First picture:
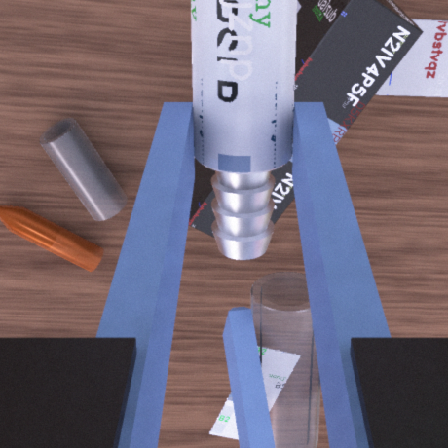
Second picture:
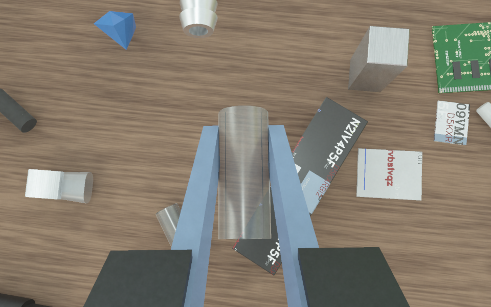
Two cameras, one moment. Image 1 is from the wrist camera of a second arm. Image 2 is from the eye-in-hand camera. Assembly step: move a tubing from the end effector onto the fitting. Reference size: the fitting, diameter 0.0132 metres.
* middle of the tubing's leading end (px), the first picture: [288, 290]
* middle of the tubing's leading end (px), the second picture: [243, 112]

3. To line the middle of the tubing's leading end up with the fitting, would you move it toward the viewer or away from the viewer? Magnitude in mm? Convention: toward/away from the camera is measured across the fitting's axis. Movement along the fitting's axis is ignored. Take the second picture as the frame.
toward, 17.2 mm
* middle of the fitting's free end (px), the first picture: [242, 247]
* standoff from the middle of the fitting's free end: 23.8 mm

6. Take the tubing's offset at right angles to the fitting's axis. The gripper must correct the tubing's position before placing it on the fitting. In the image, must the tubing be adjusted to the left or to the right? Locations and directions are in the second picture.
To the left

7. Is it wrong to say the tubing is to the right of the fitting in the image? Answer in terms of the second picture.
No
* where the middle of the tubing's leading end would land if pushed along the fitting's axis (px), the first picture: [290, 204]
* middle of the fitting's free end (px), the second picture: [198, 31]
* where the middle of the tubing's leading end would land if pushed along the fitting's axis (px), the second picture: [242, 53]
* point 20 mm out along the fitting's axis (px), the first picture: [242, 326]
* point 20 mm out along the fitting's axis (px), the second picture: [197, 86]
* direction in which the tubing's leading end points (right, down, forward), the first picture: [0.00, -0.92, -0.39]
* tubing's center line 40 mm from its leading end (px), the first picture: [284, 418]
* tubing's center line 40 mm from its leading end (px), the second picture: [244, 221]
